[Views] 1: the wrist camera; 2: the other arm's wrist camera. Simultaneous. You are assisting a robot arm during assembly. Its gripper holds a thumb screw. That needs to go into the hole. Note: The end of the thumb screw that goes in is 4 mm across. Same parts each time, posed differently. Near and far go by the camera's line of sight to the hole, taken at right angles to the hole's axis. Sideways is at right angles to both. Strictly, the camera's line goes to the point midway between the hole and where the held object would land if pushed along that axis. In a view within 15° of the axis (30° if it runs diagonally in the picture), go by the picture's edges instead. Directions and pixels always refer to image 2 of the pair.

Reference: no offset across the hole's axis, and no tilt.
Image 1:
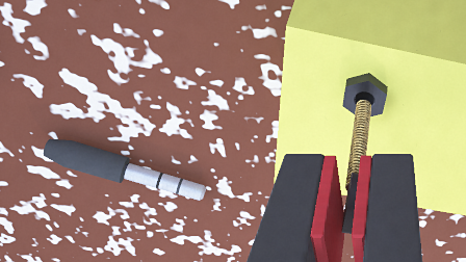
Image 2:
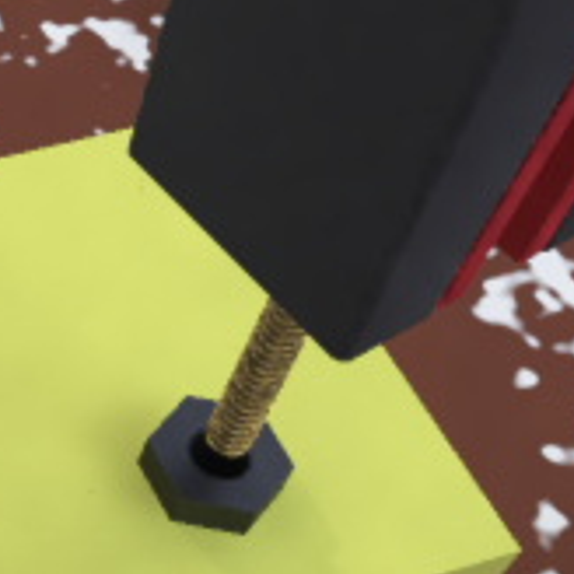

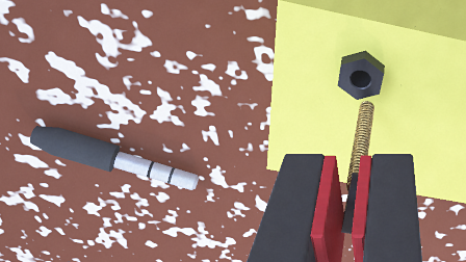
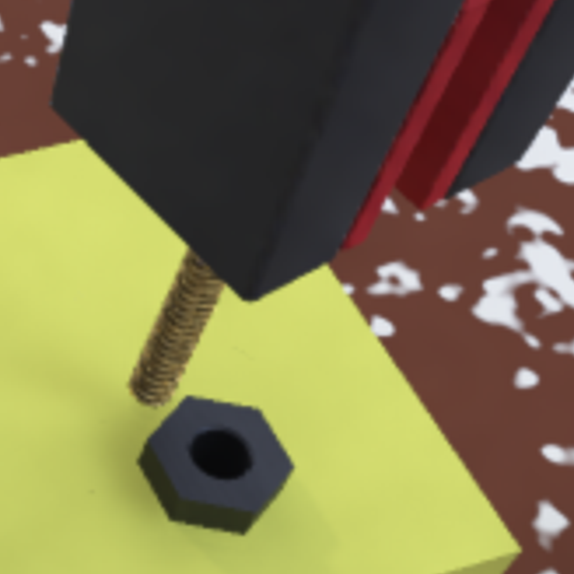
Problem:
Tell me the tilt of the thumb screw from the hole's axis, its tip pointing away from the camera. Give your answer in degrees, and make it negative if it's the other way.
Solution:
-1

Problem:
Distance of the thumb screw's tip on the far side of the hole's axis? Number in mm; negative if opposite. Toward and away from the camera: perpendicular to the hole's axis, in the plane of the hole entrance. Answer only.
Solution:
3.0

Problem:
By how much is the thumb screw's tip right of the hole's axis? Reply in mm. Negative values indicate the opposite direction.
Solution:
-7.4
